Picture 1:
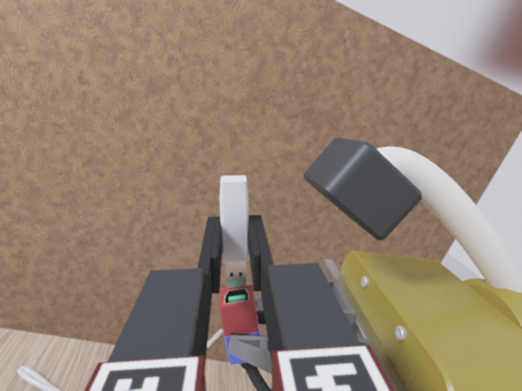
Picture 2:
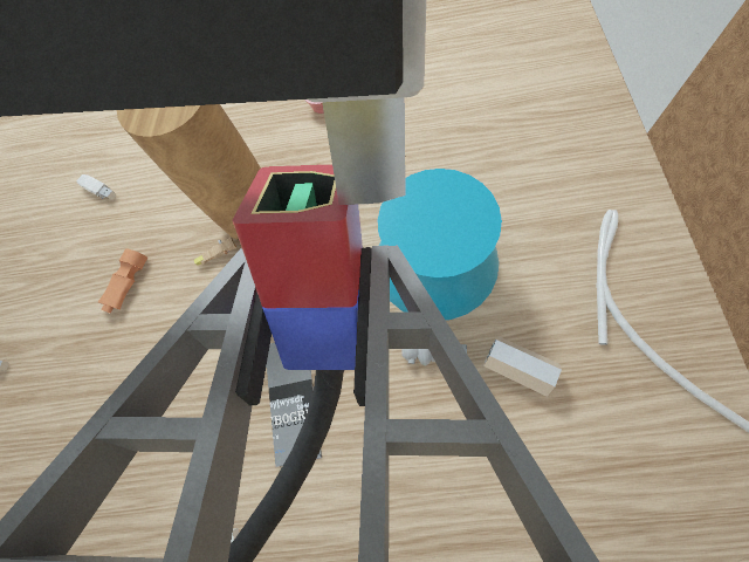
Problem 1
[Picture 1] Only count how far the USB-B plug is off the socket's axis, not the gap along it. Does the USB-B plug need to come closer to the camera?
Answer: Yes.
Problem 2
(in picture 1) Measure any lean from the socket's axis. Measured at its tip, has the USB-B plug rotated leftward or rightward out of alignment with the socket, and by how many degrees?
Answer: Leftward, 6.8°
